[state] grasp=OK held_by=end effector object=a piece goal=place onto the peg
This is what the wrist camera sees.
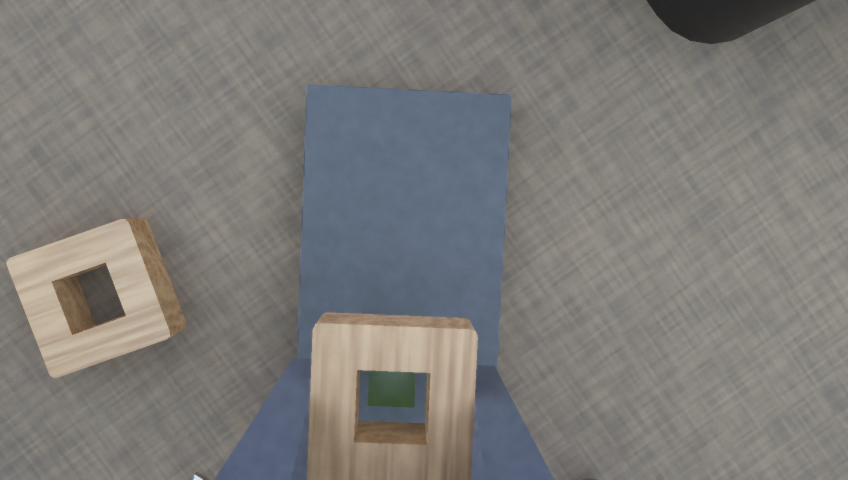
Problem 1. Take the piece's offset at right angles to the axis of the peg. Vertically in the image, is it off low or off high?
High

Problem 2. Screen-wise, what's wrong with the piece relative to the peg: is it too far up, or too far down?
It's too far up on the screen.

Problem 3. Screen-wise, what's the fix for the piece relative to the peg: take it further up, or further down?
Take it further down on the screen.
